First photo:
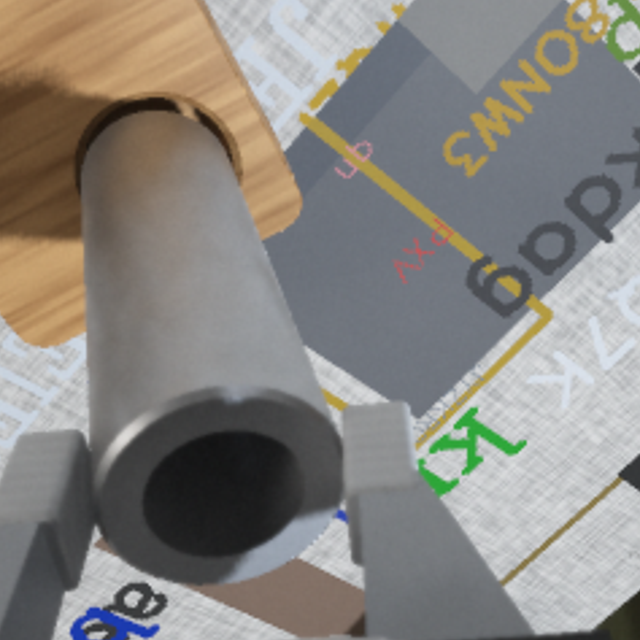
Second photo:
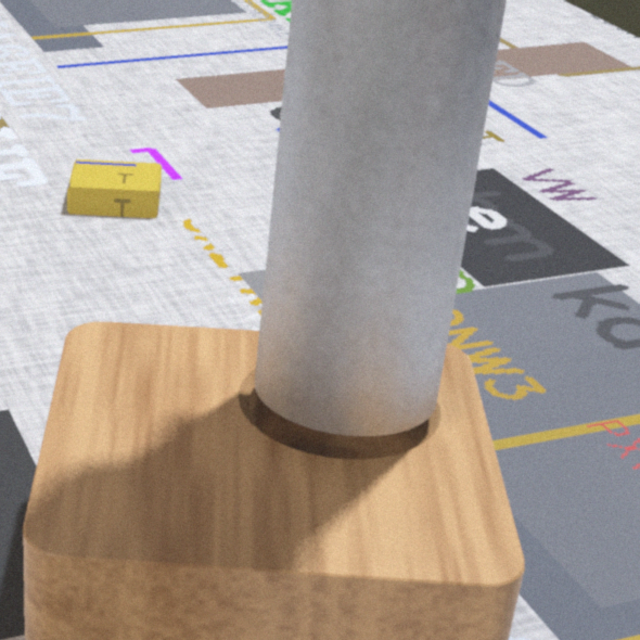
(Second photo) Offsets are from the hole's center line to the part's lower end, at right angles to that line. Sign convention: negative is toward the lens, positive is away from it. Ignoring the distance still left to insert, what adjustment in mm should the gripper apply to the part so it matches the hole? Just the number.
1
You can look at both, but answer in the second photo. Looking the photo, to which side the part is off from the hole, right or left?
Right
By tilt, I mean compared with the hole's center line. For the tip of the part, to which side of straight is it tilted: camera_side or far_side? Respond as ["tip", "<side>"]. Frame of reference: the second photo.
["tip", "camera_side"]
